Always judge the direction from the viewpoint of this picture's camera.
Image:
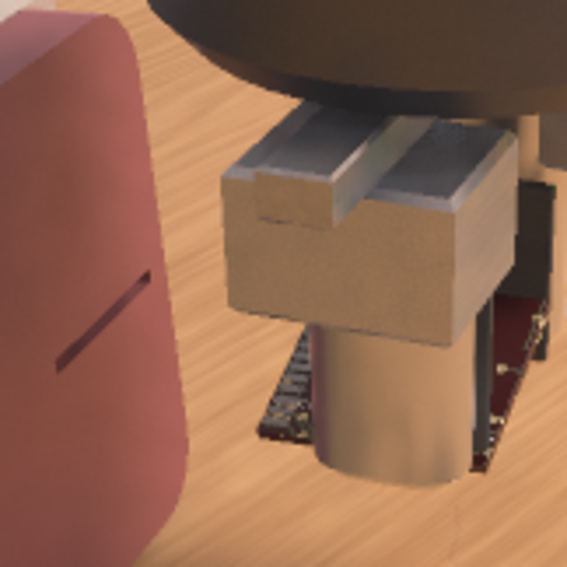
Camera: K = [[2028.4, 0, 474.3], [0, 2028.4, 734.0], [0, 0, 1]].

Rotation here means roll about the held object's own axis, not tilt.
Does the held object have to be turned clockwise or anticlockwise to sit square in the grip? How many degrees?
clockwise, 21°

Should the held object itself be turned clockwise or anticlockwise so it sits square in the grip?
clockwise
